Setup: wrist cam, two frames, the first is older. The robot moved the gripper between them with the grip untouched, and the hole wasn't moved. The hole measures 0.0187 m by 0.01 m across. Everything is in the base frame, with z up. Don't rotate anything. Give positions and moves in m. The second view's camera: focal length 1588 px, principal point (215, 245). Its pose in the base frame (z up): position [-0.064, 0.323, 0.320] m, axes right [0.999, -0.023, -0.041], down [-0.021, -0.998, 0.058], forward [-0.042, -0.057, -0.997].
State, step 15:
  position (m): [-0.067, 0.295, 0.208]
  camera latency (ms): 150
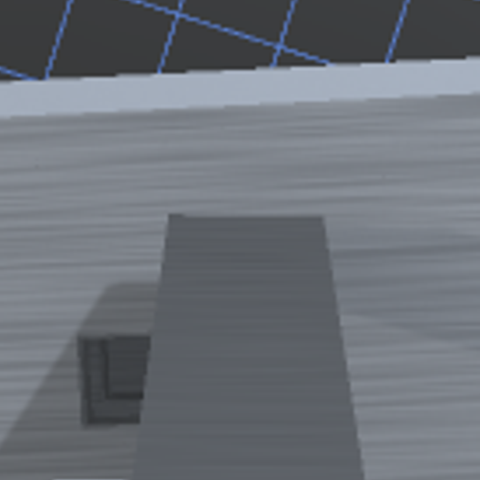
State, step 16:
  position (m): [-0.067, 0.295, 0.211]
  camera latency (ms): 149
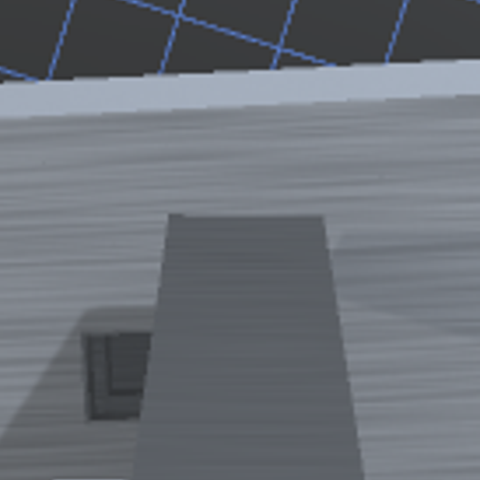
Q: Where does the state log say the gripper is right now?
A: [-0.067, 0.295, 0.211]
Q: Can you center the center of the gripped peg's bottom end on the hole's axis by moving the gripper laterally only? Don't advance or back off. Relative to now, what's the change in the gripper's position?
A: [-0.009, -0.015, 0.000]
